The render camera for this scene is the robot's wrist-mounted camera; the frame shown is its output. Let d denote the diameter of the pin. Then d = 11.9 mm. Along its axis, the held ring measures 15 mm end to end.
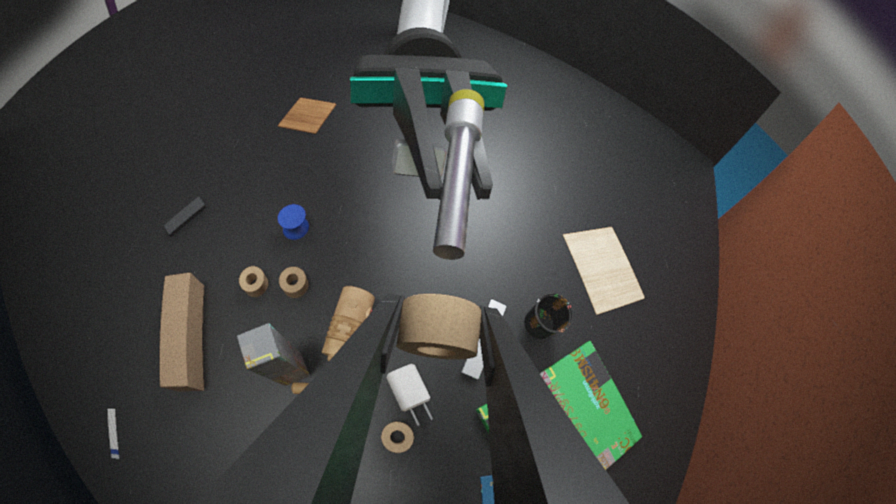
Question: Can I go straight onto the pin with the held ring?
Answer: Yes. It's lined up and straight, so guide it straight on.
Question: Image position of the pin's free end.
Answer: [448, 252]
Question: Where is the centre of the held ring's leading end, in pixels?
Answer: [441, 308]
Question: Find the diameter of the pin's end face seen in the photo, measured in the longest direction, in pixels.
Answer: 32 px
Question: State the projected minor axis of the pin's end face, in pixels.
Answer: 15 px
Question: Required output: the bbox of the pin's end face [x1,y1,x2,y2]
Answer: [432, 244, 464, 259]
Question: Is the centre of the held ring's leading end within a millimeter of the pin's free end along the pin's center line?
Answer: no
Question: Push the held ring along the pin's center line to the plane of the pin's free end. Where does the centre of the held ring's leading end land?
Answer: [448, 252]
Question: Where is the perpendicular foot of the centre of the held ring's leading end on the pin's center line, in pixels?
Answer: [441, 308]
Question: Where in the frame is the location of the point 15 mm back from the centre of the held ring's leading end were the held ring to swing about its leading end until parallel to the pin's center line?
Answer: [436, 350]
